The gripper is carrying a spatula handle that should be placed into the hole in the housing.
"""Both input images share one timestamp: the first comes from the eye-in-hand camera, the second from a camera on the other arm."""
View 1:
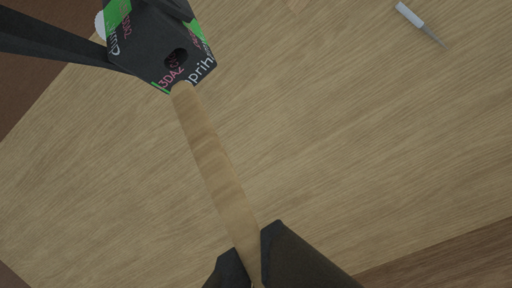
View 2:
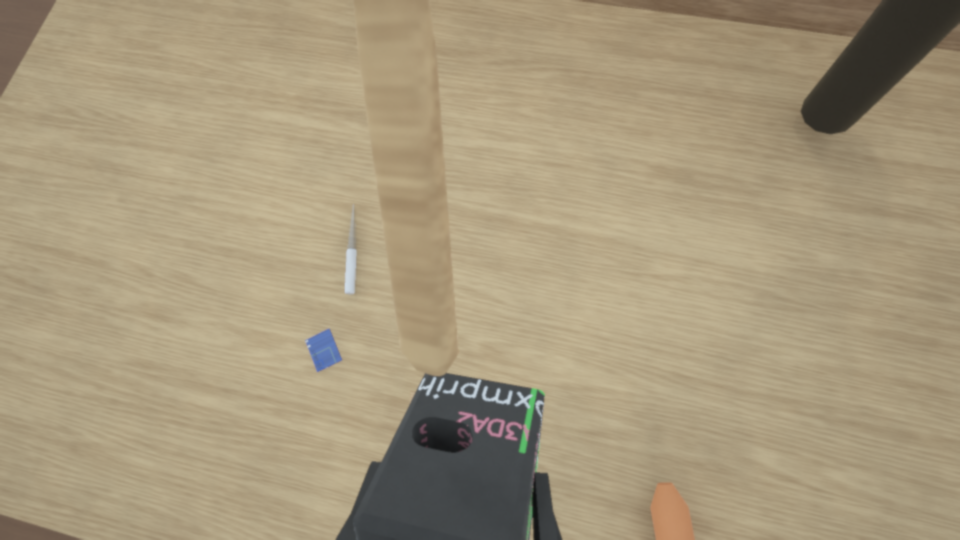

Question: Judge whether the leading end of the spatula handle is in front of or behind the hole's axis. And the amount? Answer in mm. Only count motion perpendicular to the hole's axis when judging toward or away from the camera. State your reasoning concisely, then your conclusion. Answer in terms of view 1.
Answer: View 1: leading end at (178, 85), hole at (176, 59)
View 2: leading end at (430, 367), hole at (442, 434)
Let g be the gap along the axis, d the offset away from view 1's camera, and s the offset to the right in view 1
s ≈ -2.6 mm
In view 1 it looks 10.5 mm out along the axis: 0.58 g + 0.82 d + 0.01 s = 10.5
In view 2 it looks -1.4 mm across the axis (right is positive): 0.81 d - 0.59 s = -1.4
Solving: g = 23.3 mm, d = -3.6 mm
Final answer: In front, 3.6 mm

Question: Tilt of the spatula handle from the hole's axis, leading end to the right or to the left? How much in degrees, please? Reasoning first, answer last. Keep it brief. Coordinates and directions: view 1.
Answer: Leading end at (178, 85)
50 mm back along its center line: (221, 180)
If it were straight, that would be at (209, 183)
The difference has a component of 11.8 px to the right
At about 3.1 px/mm, that's 11.8 / 3.1 = 3.8 mm
Its tail end leans asin(3.8 / 50) = 4° that way, so its leading end points to the left
Final answer: Left, 4°

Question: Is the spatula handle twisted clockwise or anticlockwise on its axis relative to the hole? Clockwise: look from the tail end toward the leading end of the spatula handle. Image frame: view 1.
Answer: Clockwise

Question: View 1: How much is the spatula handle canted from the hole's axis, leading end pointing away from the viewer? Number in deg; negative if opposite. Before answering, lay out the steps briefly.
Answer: If it were straight, the spatula handle would be seen about 40° from end-on
It's seen about 41° from end-on
Its tail end leans 41 - 40 = 1° away from the viewer, so its leading end points toward the viewer
Final answer: -1
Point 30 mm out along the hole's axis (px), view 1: (190, 100)
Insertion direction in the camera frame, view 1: [-0.35, -0.75, 0.56]
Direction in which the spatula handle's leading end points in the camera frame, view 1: [-0.42, -0.73, 0.54]
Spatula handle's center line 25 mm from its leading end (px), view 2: (417, 242)
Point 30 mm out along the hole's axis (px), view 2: (436, 323)
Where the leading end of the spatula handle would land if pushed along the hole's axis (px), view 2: (436, 451)
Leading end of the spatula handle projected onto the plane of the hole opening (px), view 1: (168, 54)
